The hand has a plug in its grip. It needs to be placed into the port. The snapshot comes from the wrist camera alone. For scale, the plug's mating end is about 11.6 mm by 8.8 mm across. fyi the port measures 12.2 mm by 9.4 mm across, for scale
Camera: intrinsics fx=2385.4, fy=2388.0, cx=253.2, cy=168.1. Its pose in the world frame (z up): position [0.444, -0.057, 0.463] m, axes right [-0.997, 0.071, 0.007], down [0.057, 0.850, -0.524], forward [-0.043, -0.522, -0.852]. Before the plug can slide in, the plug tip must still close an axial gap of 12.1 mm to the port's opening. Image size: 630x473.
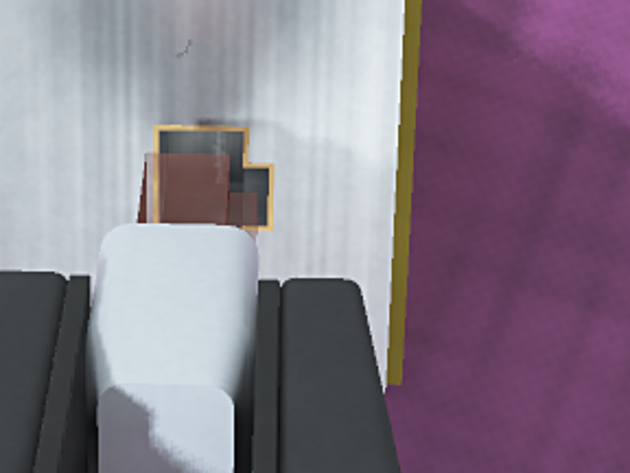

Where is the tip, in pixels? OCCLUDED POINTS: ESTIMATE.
(187, 217)

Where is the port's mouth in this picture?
(200, 195)

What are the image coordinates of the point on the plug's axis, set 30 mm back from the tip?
(169, 416)

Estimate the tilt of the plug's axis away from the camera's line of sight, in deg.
27°

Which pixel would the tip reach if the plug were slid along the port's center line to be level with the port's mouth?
(193, 153)

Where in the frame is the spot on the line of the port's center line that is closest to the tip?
(195, 262)

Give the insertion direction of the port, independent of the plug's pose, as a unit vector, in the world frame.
[-0.08, -0.84, -0.54]

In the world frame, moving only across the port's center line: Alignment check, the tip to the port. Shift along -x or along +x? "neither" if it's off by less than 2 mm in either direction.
neither

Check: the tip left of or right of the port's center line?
left

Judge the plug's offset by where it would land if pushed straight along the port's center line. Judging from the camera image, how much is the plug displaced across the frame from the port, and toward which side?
0.9 mm toward the left

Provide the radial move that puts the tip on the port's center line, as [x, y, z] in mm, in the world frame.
[-0.4, 2.2, -3.3]

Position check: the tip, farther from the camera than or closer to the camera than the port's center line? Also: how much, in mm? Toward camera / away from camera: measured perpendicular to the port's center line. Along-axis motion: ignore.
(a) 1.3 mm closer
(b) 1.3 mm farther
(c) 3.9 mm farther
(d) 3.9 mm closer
d

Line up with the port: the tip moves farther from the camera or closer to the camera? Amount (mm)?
farther, 3.9 mm

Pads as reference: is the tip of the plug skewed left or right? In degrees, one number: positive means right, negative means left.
0

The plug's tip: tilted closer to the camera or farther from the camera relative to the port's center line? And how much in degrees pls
0°

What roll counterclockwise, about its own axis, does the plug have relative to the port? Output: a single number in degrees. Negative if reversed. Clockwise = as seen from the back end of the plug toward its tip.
0

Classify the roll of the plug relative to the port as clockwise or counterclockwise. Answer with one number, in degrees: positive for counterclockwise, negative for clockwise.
0
